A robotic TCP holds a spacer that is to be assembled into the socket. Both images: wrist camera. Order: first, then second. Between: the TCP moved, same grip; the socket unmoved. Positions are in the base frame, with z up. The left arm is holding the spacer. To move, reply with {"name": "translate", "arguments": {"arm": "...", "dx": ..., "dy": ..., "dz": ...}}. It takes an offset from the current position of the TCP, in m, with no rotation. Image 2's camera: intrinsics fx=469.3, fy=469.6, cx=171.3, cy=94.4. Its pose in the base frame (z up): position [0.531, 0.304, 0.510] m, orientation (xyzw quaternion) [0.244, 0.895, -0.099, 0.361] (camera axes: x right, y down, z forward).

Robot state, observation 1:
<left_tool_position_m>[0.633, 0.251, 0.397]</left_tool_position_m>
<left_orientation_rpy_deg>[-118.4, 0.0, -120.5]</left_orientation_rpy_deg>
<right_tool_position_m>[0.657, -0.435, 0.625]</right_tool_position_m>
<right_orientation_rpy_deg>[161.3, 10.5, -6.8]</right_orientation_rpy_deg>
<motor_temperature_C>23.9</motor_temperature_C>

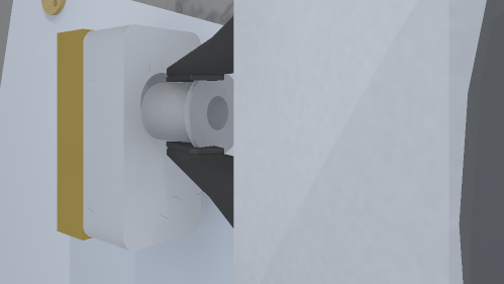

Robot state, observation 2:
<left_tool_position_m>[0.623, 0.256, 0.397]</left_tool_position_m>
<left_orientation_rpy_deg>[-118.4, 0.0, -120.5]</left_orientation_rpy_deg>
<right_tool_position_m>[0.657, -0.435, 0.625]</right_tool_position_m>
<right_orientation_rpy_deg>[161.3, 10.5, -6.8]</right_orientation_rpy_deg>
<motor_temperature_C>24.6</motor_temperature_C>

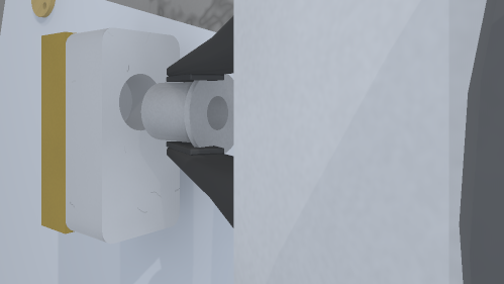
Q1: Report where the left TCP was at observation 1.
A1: [0.633, 0.251, 0.397]
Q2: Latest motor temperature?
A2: 24.6 C
